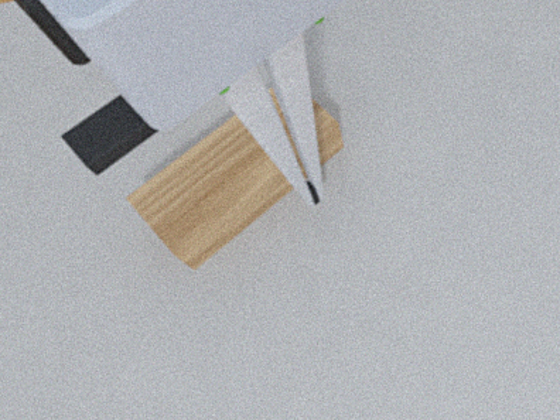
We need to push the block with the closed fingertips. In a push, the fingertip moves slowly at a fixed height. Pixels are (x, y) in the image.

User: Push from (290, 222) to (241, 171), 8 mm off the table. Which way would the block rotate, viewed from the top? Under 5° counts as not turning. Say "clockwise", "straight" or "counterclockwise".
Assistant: straight
